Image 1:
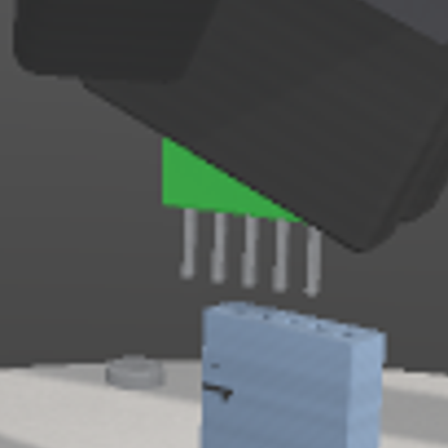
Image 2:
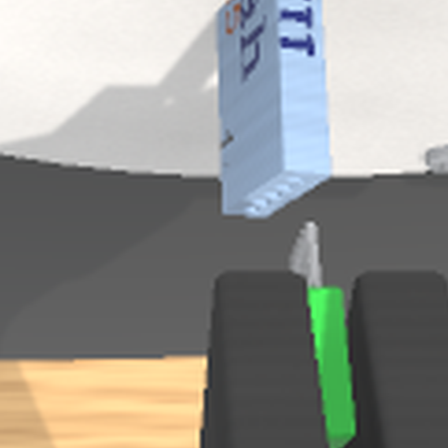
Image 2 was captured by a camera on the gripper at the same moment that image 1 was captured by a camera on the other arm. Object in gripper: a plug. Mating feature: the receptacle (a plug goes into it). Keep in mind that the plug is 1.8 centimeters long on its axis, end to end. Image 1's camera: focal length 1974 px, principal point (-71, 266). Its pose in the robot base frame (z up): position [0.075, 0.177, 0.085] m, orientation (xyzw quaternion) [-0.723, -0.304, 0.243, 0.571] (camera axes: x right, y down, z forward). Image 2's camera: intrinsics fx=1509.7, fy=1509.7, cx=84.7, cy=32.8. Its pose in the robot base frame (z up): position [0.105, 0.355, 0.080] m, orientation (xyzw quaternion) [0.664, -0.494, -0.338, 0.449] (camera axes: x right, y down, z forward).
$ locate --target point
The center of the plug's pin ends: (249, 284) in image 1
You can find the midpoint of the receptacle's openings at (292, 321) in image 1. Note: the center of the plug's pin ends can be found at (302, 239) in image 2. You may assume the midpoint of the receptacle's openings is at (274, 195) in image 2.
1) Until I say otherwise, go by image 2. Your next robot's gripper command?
Swing the plug's back end 2° to the left, pivoting on its leading end. Twist it 17° clockwise, as seen from its back end. Move the plug 2.2 mm to the left and 3.0 mm nearer to the camera. Then push it straight in.
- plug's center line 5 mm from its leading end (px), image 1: (252, 221)
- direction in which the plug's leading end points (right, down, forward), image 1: [0.01, 0.96, 0.27]
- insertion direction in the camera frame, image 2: [0.01, -0.93, 0.37]
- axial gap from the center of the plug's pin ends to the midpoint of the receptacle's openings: 3.3 mm
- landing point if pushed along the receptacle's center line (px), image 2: (300, 203)
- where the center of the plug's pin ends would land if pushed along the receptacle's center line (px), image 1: (248, 324)
